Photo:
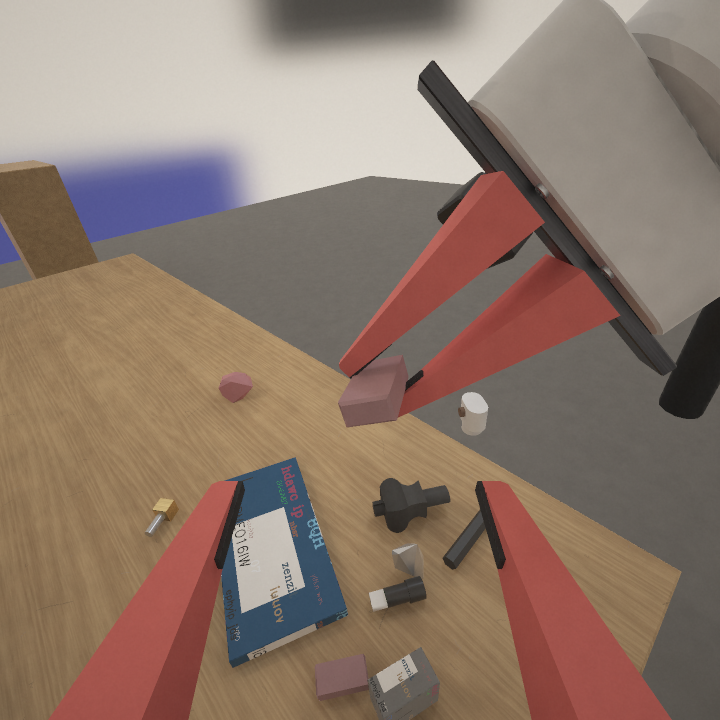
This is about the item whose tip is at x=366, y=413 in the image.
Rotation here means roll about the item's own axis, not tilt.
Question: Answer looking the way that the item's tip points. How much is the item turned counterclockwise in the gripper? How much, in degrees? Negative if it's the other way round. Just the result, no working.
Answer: 28.0
